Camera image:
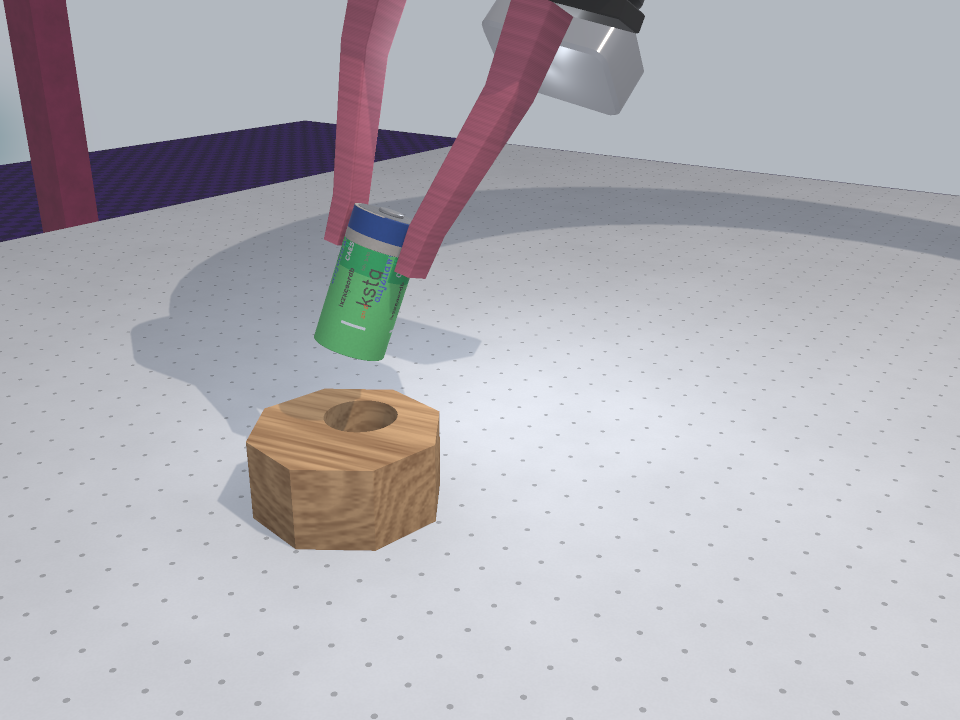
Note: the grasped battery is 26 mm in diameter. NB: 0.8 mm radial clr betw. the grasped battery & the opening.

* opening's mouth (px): [360, 415]
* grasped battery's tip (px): [348, 347]
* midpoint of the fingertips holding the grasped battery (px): [374, 258]
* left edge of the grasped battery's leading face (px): [313, 337]
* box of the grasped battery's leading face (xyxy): [313, 334, 383, 361]
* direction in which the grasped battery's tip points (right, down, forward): [-0.32, 0.92, 0.22]
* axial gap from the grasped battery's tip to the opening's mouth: 28.9 mm
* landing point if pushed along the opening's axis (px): [352, 420]
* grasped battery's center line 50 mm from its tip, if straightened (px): [342, 209]

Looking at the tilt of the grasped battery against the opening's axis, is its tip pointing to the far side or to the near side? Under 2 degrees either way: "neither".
near side

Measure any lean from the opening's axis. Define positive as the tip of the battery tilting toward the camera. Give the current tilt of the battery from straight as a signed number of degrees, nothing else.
6

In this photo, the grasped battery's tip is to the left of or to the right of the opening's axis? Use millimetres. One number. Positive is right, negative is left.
-3.2

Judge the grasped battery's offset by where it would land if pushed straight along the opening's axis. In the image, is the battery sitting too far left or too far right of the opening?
Left

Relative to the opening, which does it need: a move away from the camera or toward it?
away

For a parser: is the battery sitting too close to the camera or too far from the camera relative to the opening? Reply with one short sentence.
It is too close to the camera.

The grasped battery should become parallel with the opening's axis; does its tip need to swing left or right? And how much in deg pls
right, 19 degrees
